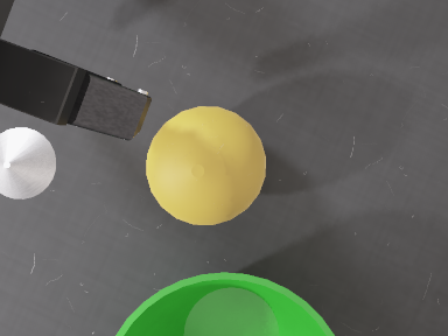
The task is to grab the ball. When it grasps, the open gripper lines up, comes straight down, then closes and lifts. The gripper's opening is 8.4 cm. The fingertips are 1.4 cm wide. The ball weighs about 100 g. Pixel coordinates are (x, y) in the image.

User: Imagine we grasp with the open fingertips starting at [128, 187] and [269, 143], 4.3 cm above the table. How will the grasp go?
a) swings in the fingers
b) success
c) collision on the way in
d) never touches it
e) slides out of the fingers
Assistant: b
